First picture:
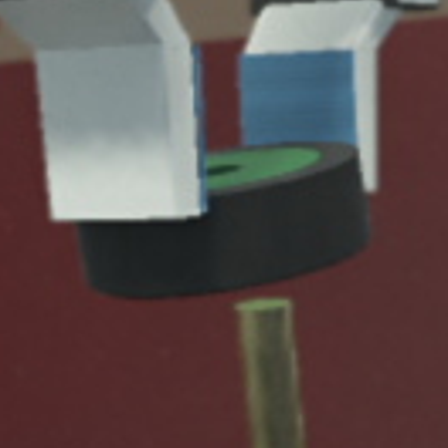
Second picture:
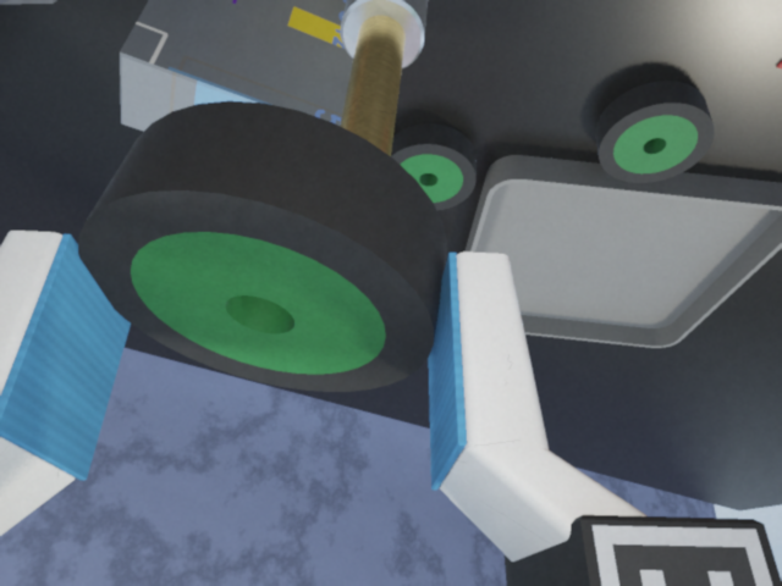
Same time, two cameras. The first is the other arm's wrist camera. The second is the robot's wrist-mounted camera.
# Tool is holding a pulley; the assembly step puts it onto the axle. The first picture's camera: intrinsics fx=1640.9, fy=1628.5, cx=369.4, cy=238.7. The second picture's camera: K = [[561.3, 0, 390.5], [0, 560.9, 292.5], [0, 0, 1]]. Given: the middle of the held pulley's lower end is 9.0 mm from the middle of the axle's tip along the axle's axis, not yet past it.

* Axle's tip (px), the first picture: (262, 304)
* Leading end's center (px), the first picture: (229, 260)
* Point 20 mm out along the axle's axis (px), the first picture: (249, 183)
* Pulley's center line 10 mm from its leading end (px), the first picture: (219, 198)
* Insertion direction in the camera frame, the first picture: [0.09, 0.99, 0.15]
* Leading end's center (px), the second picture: (290, 230)
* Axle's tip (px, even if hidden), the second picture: (356, 189)
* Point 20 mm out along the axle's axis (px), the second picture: (338, 301)
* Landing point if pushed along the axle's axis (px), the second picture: (301, 184)
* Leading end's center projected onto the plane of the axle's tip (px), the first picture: (235, 315)
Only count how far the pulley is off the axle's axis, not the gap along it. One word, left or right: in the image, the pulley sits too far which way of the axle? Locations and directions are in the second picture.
left
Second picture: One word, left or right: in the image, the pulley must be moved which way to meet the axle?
right
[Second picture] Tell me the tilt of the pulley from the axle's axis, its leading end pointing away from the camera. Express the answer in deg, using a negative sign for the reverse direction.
0
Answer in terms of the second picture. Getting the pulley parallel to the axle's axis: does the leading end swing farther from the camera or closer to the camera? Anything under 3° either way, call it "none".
none
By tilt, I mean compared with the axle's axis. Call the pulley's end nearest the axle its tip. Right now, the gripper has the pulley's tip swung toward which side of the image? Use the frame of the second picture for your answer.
Right
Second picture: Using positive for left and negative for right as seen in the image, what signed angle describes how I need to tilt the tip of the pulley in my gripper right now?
5°
